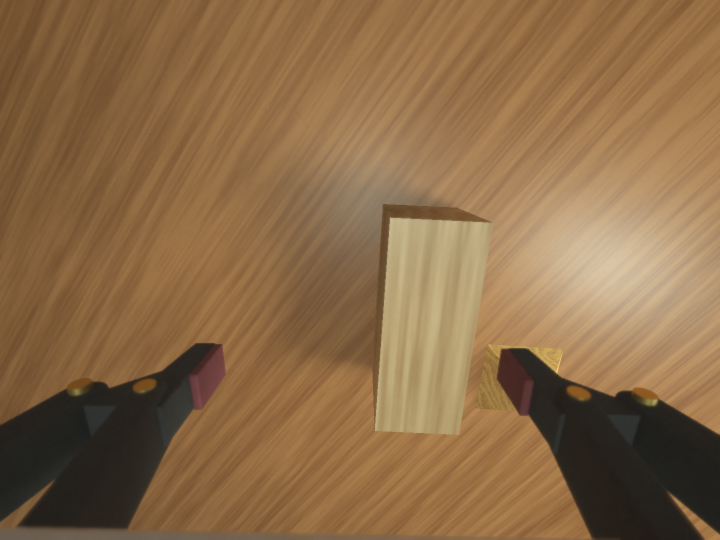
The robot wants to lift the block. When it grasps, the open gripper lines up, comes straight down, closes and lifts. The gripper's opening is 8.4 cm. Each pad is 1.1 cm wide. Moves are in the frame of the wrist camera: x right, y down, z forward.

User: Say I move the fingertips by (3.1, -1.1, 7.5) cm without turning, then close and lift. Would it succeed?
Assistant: Yes.

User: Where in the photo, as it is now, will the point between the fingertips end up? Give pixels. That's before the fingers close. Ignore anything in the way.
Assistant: (419, 301)

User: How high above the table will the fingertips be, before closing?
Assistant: 4.3 cm
